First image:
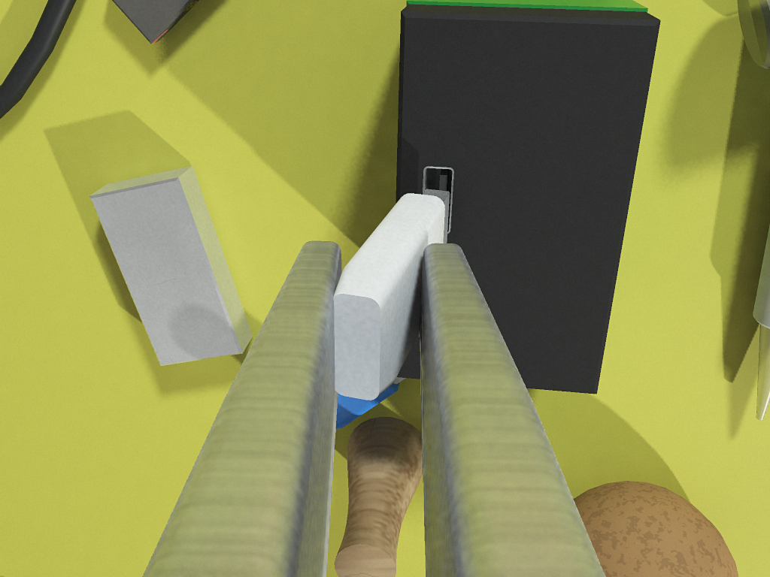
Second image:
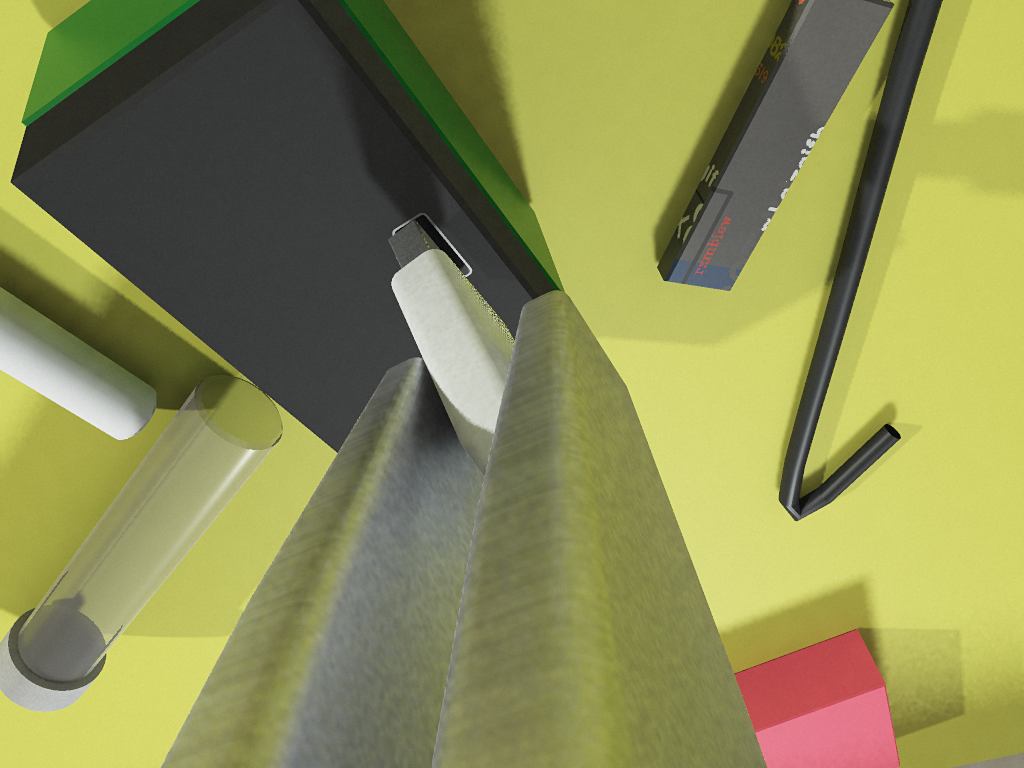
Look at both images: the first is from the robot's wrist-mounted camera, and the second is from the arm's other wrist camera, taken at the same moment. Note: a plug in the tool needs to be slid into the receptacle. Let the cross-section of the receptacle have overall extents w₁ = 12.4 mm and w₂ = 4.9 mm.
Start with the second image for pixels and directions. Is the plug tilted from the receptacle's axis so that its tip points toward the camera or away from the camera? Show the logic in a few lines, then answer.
Tip at [425, 257]
30 mm back along its center line: [494, 393]
If it were straight, that would be at [462, 415]
The difference has a component of 11.7 px toward the camera
At about 6.14 px/mm, that's 11.7 / 6.14 = 1.9 mm
Its tail end leans asin(1.9 / 30) = 4° that way, so its tip points away from the camera
Final answer: Away

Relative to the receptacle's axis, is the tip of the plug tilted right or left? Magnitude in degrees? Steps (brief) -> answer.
Tip at [425, 257]
30 mm back along its center line: [494, 393]
If it were straight, that would be at [462, 415]
The difference has a component of 36.8 px right
At about 8.84 px/mm, that's 36.8 / 8.84 = 4.2 mm
Its tail end leans asin(4.2 / 30) = 8° that way, so its tip points left
Final answer: 8° left

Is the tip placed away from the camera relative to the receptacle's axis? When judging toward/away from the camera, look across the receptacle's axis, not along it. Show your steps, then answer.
The second image: tip at [425, 257], receptacle at [433, 252]
The first image: tip at [436, 220], receptacle at [437, 200]
Let g be the gap along the axis, d the offset away from the second image's camera, and s the offset to the right in the second image
s ≈ -1.2 mm
In the second image it looks 0.5 mm out along the axis: 0.6 g + 0.8 d + 0.01 s = 0.5
In the first image it looks 3.6 mm out along the axis: 0.33 g - 0.91 d - 0.25 s = 3.6
Solving: g = 3.8 mm, d = -2.2 mm
Final answer: No

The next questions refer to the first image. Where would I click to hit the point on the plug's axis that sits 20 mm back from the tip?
[409, 263]

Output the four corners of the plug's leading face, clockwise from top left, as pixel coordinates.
[425, 188], [450, 191], [446, 252], [423, 249]

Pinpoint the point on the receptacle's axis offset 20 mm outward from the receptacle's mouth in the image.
[429, 241]

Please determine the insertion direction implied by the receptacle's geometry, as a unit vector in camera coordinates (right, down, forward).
[0.13, -0.43, 0.89]

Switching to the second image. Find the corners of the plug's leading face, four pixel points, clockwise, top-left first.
[386, 238], [414, 218], [462, 275], [436, 295]

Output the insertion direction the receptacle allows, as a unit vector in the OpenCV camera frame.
[-0.20, -0.68, 0.70]

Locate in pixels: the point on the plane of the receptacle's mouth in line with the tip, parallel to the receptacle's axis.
[422, 241]

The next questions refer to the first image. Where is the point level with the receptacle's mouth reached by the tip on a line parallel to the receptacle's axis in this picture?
[437, 213]

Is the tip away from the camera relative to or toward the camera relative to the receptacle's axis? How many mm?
2.5 mm away

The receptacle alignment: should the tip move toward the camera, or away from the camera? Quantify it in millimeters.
2.5 mm toward

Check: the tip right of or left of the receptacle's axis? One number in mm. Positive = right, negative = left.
0.5
